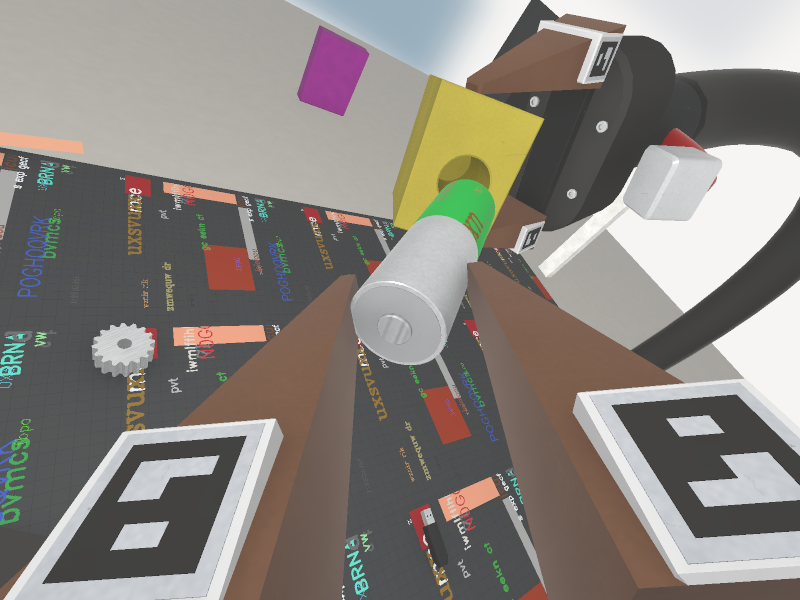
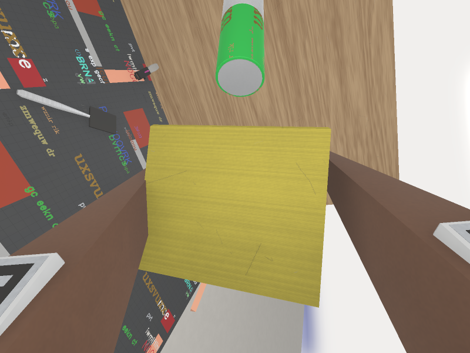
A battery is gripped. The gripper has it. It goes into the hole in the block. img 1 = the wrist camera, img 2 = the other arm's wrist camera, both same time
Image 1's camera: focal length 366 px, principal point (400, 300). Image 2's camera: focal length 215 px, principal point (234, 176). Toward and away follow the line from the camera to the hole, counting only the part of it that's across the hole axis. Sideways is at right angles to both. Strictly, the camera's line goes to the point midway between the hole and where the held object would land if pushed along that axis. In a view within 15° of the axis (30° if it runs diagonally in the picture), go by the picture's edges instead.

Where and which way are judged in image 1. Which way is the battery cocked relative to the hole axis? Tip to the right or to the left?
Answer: right
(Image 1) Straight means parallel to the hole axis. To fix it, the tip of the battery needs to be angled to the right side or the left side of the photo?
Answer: It needs to be angled to the left side.
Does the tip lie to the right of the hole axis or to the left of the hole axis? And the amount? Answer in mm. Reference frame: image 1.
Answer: left, 4.2 mm
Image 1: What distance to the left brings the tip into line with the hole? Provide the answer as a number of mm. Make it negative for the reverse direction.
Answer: -4.2
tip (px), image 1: (464, 209)
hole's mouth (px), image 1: (464, 184)
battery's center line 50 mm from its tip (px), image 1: (423, 278)
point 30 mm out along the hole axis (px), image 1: (479, 209)
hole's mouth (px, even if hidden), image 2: (237, 139)
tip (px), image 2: (239, 79)
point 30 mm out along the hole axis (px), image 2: (244, 66)
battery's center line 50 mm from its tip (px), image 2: (243, 8)
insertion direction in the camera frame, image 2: [-0.09, 1.00, -0.05]
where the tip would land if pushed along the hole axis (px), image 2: (234, 141)
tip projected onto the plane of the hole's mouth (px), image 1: (453, 186)
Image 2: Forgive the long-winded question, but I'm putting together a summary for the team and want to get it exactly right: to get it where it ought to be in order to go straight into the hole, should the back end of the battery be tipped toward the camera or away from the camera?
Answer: Toward
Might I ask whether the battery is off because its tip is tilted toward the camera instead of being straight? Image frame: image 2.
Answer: Yes
